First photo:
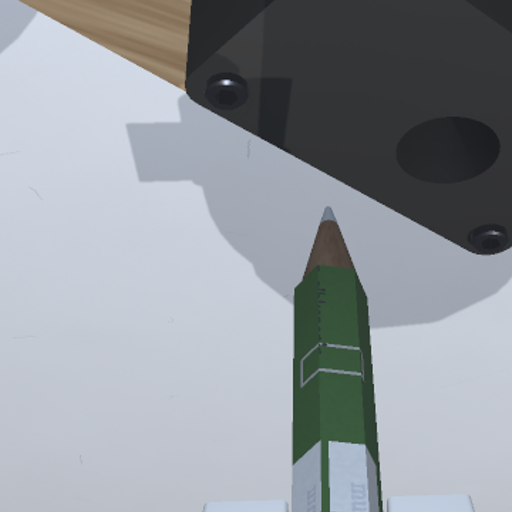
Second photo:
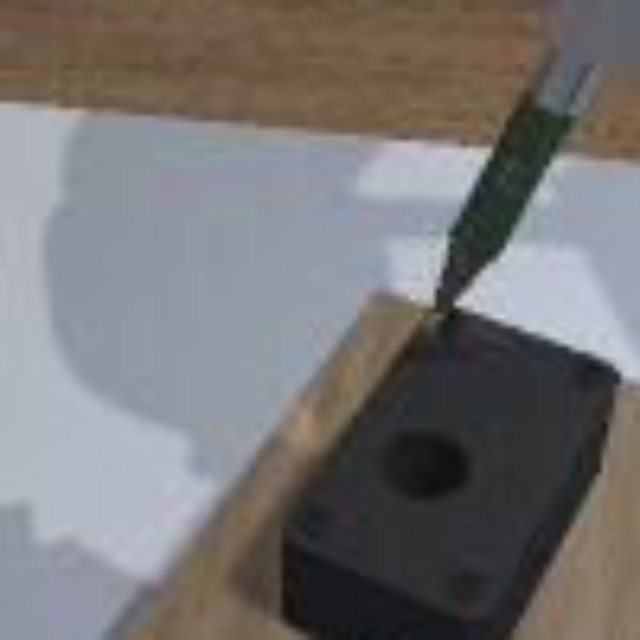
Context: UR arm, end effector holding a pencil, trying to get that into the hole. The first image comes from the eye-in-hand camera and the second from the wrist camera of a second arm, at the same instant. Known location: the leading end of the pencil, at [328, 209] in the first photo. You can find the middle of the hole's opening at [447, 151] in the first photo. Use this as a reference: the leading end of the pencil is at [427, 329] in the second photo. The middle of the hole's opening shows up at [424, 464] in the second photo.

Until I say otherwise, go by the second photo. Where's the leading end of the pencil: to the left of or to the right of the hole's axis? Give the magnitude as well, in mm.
1.6 mm left
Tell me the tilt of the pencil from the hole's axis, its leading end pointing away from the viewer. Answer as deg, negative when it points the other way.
-7
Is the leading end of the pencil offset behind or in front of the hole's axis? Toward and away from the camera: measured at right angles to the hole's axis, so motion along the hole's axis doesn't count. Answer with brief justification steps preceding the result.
The second photo: leading end at [427, 329], hole at [424, 464]
The first photo: leading end at [328, 209], hole at [447, 151]
Let g be the gap along the axis, d the offset away from the second photo's camera, and s the offset to the right in the second photo
s ≈ -1.6 mm
In the second photo it looks 23.9 mm out along the axis: 0.65 g + 0.76 d = 23.9
In the first photo it looks 6.4 mm out along the axis: 0.77 g - 0.3 d - 0.56 s = 6.4
Solving: g = 14.6 mm, d = 19.0 mm
Answer: Behind
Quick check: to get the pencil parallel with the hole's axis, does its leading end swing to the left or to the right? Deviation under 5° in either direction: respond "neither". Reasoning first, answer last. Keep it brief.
Leading end at [427, 329]
50 mm back along its center line: [550, 104]
If it were straight, that would be at [447, 102]
The difference has a component of 103.7 px to the right
At about 6.38 px/mm, that's 103.7 / 6.38 = 16.3 mm
Its rear end leans asin(16.3 / 50) = 19° that way, so its leading end points to the left
Answer: Right
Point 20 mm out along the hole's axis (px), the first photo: [458, 259]
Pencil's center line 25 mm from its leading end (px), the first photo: [331, 318]
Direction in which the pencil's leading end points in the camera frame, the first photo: [-0.02, -0.55, 0.83]
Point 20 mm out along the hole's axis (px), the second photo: [432, 386]
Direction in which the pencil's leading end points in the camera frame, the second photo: [-0.33, 0.72, 0.61]
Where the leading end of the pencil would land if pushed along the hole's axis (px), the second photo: [422, 385]
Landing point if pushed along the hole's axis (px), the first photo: [326, 130]
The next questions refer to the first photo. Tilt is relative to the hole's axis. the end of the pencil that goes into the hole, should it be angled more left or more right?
right
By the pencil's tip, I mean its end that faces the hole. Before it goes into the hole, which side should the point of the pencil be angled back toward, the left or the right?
It should be angled back toward the right.
